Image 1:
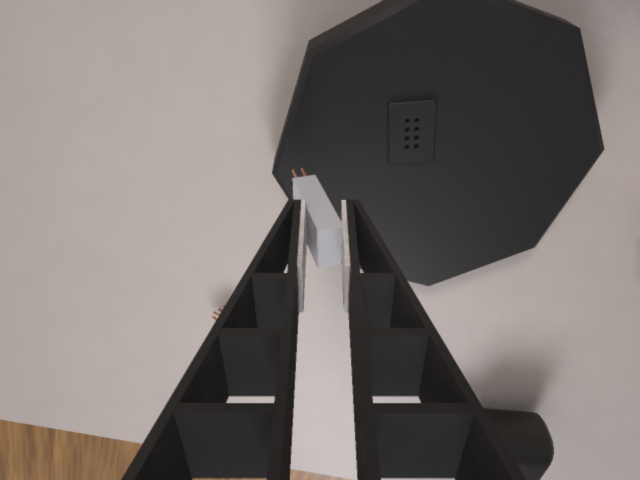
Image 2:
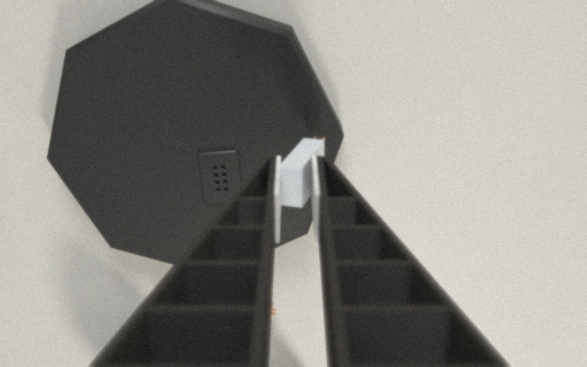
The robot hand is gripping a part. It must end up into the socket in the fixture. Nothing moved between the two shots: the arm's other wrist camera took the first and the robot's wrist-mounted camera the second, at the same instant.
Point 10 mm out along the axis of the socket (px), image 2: [217, 191]
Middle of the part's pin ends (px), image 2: [319, 150]
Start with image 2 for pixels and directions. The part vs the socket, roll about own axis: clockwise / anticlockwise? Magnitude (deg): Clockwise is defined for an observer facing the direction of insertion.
Clockwise, 5°
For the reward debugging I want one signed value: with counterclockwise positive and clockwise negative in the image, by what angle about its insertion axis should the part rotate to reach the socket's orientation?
5°
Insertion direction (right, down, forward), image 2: [0.00, -0.40, 0.92]
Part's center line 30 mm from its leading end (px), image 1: [329, 246]
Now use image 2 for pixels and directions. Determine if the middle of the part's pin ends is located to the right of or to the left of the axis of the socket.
Right
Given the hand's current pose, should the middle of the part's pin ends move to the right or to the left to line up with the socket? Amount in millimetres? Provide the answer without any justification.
Left, 30 mm
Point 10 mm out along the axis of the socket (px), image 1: [417, 150]
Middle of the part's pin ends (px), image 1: [298, 182]
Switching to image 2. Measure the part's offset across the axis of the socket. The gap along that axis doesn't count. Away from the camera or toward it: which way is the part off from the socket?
toward
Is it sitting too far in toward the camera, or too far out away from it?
Too far in toward the camera
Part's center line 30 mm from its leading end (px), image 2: [291, 186]
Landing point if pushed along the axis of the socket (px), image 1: [299, 172]
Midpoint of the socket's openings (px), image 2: [220, 178]
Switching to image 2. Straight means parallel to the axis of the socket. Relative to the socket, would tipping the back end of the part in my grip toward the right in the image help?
Yes
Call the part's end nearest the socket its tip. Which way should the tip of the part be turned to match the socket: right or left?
Left
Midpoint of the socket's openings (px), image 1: [411, 134]
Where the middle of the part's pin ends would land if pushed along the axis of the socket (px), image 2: [318, 143]
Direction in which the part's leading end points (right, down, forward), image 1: [-0.28, -0.58, 0.76]
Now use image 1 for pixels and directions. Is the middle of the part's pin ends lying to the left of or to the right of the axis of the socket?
Left
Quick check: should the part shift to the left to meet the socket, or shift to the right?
It should shift to the right.
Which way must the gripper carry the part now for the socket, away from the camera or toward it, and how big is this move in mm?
Toward the camera, 7 mm.
